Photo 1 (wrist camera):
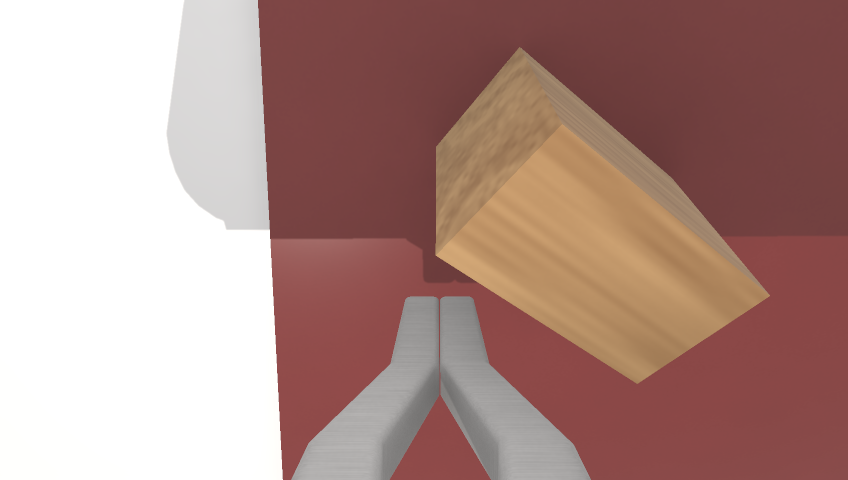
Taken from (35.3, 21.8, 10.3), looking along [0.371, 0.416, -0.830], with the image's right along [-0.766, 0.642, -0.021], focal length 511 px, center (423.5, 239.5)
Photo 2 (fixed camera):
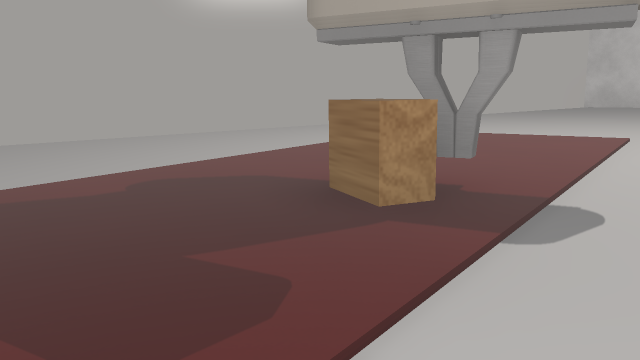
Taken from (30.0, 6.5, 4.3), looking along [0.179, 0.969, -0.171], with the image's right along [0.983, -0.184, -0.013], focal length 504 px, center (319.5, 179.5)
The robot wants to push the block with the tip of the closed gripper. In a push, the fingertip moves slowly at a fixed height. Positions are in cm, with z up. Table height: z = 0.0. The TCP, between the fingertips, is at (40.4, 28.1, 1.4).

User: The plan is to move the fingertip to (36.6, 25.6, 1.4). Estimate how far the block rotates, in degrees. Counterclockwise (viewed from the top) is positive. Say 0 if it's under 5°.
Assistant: -39

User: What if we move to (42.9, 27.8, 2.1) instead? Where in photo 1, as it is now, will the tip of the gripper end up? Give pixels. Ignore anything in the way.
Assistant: (347, 377)

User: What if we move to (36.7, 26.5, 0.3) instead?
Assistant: (528, 151)

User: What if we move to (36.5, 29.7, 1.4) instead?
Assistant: (626, 273)

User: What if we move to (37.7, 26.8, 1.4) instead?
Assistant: (503, 216)
